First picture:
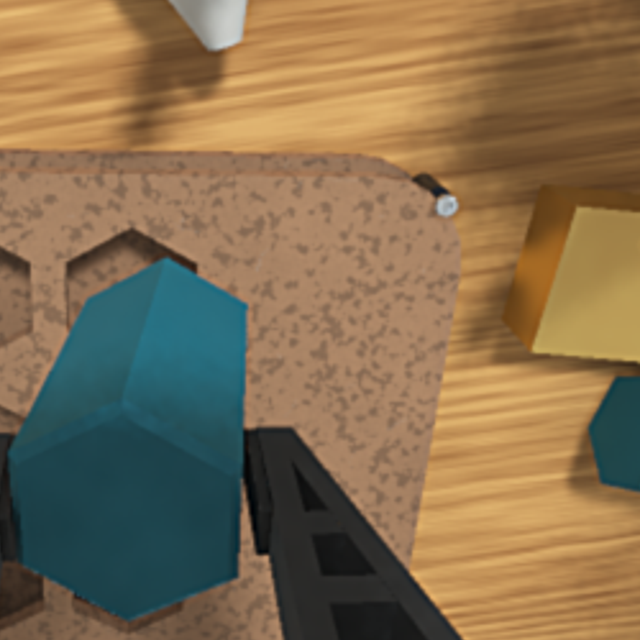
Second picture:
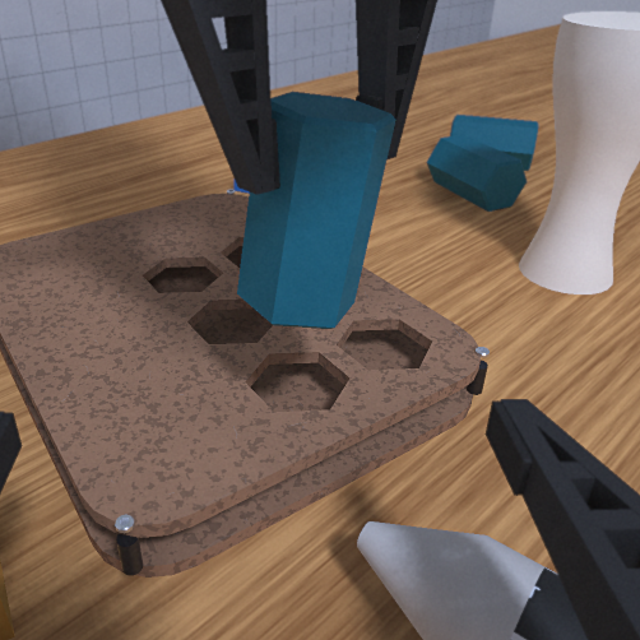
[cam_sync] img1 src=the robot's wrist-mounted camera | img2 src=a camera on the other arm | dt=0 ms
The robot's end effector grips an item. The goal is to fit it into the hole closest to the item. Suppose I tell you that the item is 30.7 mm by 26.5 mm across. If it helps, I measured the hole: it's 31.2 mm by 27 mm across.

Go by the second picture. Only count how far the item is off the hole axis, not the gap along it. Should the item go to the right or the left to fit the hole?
It should go to the right.
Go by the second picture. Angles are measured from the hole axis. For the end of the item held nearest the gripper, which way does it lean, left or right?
right
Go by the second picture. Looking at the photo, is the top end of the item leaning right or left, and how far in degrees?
Right, 8°
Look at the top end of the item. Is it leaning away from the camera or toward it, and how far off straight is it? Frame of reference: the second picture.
Away from the camera, 3 degrees
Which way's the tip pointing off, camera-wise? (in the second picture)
Toward the camera.
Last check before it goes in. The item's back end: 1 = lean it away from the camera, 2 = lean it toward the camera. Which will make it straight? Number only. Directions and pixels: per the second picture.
2
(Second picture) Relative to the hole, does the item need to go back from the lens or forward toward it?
Back from the lens, 9.1 mm.
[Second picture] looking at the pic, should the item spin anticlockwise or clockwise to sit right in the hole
clockwise
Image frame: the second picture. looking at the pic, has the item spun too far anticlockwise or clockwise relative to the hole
anticlockwise
